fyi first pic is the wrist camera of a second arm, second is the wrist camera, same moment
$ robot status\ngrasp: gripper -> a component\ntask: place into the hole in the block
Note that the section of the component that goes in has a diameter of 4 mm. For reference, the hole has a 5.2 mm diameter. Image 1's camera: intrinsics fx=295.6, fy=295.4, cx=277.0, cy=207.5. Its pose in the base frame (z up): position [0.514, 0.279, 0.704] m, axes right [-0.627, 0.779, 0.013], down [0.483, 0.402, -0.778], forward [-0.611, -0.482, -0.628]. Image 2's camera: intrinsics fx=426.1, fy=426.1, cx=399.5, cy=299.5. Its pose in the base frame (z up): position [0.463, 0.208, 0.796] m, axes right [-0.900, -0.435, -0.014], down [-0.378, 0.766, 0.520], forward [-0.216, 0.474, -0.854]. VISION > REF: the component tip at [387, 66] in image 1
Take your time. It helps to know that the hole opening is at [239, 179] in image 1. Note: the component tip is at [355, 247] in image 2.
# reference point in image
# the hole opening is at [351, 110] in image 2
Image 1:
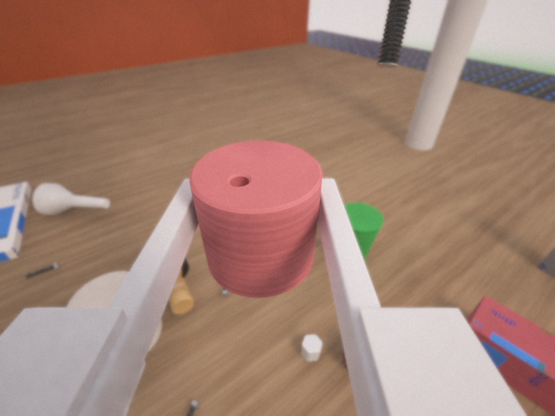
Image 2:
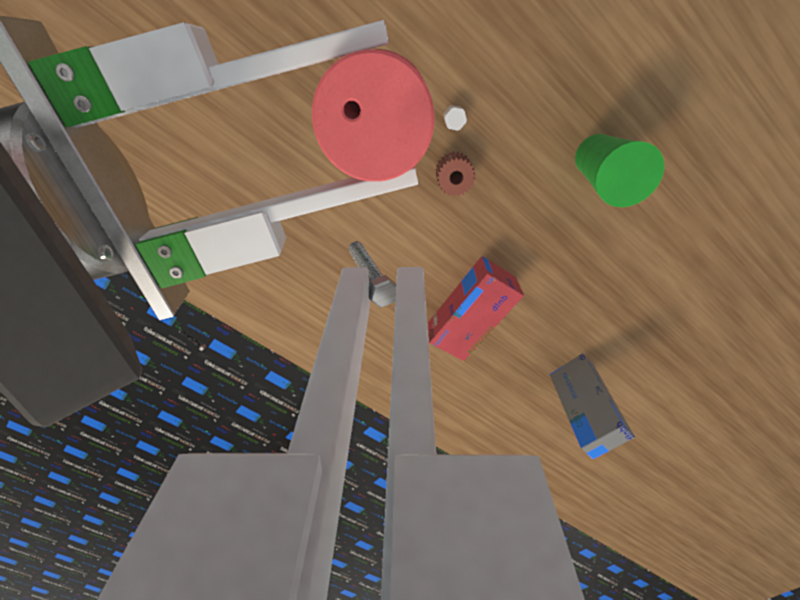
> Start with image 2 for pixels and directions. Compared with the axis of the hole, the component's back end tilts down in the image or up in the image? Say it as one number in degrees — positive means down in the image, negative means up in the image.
1
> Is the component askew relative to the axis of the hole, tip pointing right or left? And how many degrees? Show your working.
Tip at [355, 247]
20 mm back along its center line: [377, 281]
If it were straight, that would be at [346, 282]
The difference has a component of 30.2 px right
At about 4.3 px/mm, that's 30.2 / 4.3 = 7.0 mm
Its back end leans asin(7.0 / 20) = 20° that way, so its tip points left
Answer: left, 20°
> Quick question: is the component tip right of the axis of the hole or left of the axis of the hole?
right
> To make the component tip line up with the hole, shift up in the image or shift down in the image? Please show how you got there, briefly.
Tip at [355, 247], hole at [351, 110]
Gap along the axis ≈ 28.6 mm
Pushed straight in, it lands at [364, 212]
Its miss has a component of 101.9 px down in the image
Scale that way ≈ 3.3 px/mm
Offset = 101.9 / 3.3 = 30.9 mm
Answer: up
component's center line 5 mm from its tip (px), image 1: [393, 36]
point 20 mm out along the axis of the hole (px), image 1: [231, 103]
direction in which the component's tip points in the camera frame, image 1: [-0.10, 0.94, 0.33]
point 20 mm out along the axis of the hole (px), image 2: [342, 120]
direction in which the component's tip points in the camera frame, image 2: [-0.34, -0.50, 0.80]
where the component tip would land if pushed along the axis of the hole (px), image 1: [360, 189]
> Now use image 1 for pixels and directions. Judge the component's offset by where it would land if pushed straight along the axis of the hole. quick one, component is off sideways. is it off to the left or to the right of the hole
to the right
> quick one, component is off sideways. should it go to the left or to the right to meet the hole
to the left
